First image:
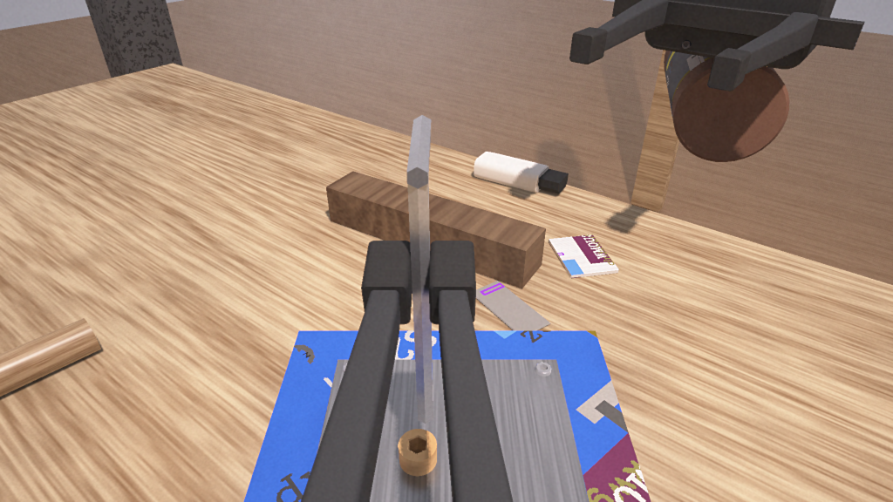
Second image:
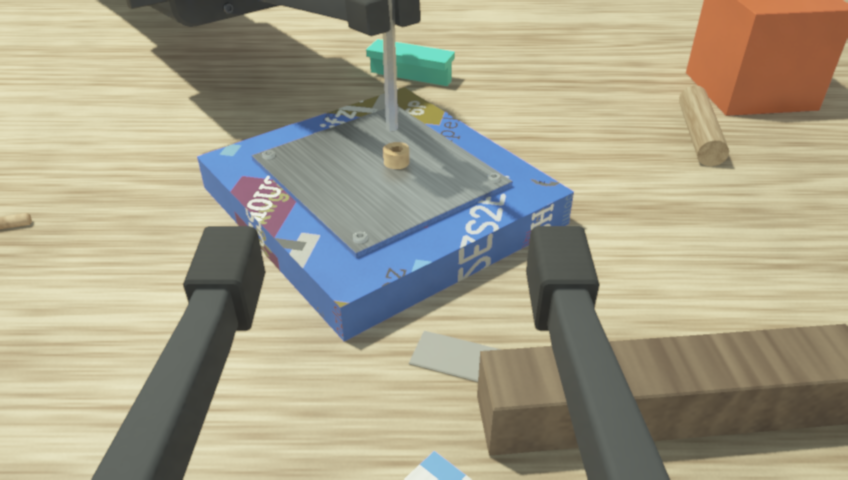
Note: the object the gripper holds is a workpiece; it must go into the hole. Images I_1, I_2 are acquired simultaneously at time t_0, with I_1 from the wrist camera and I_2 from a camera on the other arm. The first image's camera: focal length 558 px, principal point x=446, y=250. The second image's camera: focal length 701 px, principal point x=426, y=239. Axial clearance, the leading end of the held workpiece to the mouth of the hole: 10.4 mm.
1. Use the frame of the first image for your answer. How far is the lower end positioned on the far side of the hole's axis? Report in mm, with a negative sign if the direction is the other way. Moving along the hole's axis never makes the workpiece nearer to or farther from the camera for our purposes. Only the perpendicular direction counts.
+0.8

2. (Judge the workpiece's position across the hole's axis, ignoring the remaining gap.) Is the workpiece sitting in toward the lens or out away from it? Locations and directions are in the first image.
out

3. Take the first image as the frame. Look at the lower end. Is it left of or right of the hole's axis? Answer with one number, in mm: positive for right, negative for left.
+2.5

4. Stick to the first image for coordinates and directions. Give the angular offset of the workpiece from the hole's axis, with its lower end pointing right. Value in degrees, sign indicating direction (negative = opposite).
0
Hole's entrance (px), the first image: x=417, y=444
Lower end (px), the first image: x=425, y=417
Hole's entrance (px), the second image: x=396, y=148
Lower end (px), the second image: x=392, y=129
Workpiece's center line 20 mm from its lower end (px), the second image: x=390, y=83
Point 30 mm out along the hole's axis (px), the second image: x=394, y=82
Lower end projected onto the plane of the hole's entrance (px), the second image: x=392, y=151
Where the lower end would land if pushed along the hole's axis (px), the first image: x=426, y=441

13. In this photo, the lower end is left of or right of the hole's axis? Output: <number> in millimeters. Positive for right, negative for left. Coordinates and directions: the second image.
-1.5

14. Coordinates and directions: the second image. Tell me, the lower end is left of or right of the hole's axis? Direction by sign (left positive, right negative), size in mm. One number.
+1.5
